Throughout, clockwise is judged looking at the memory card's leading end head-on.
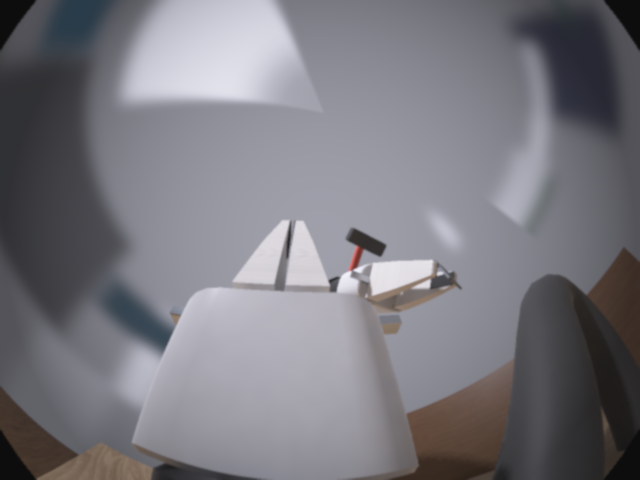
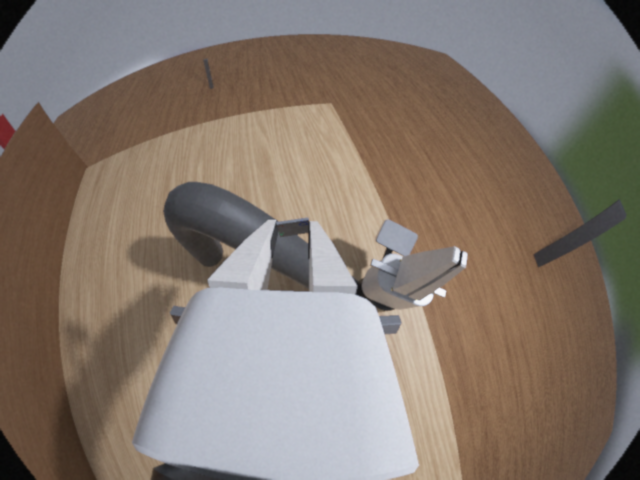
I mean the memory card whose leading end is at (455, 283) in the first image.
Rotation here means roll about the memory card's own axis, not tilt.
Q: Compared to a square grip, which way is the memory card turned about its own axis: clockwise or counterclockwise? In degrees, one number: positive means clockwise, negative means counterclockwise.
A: +11
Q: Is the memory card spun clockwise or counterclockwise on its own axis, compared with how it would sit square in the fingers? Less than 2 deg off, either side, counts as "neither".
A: clockwise
